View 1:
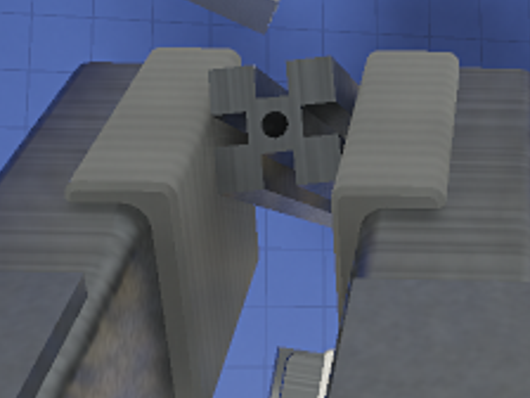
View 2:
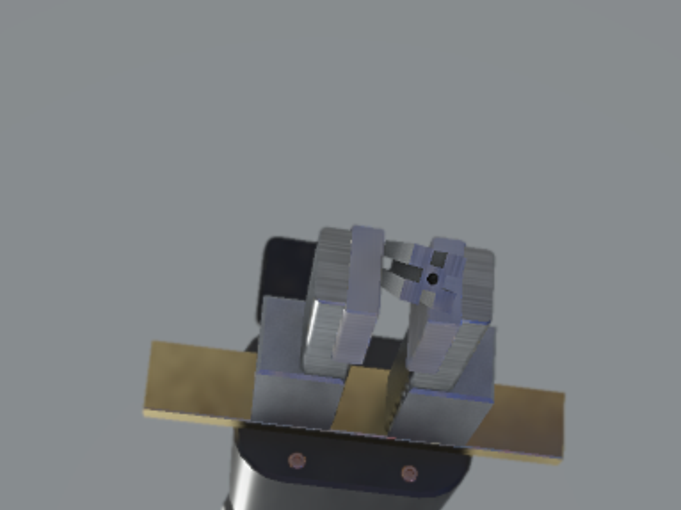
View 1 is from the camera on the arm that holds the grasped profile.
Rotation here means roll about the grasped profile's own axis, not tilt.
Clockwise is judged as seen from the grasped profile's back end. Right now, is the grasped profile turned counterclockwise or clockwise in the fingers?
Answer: counterclockwise
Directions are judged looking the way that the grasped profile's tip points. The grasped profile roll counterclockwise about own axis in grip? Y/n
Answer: yes
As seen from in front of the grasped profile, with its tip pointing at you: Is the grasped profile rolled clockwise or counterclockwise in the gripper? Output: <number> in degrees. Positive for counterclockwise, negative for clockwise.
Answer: -7
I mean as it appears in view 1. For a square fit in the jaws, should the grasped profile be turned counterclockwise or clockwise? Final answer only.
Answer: clockwise
